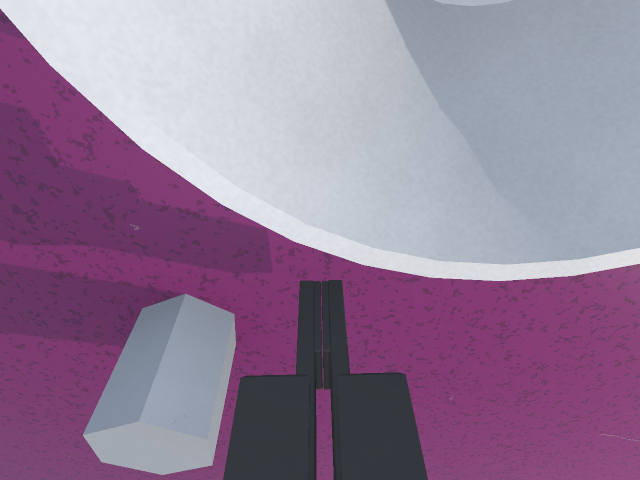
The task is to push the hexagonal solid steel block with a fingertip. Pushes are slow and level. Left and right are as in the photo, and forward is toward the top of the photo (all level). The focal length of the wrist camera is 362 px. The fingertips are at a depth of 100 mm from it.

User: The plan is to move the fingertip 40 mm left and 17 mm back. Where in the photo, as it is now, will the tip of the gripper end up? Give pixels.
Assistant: (189, 338)

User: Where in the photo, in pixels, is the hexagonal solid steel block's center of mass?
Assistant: (174, 380)

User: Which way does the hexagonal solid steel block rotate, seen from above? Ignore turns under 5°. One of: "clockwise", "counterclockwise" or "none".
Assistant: counterclockwise
